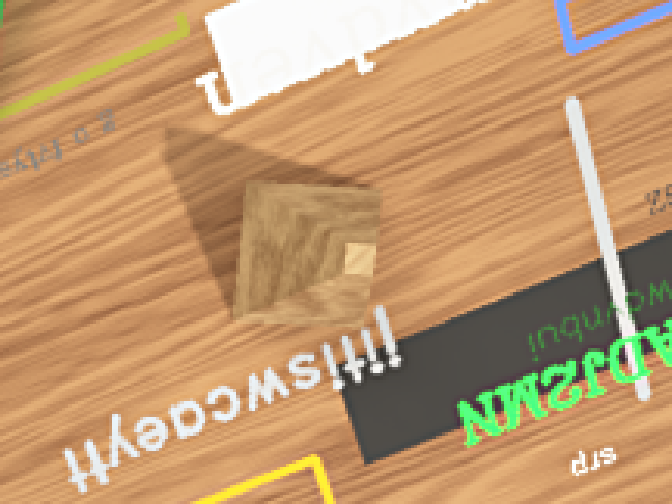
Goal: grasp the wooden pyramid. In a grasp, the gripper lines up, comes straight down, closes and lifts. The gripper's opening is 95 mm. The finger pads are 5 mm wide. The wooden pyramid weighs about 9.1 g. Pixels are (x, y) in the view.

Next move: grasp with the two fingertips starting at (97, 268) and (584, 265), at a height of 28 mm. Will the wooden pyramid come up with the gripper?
Yes.
